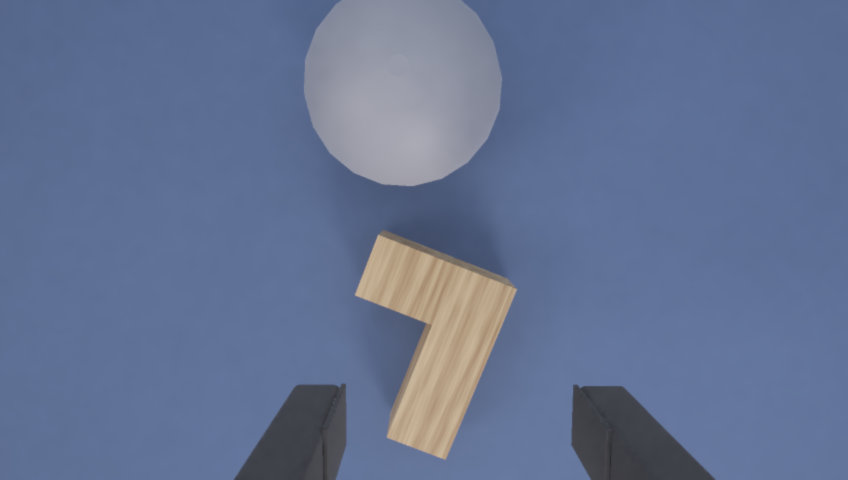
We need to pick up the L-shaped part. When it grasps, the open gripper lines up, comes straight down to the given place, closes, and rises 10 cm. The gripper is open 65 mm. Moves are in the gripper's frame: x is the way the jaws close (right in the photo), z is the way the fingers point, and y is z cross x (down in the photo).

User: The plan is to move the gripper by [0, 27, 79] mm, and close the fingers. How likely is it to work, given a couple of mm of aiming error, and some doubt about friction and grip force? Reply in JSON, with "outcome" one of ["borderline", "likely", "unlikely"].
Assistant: {"outcome": "likely"}
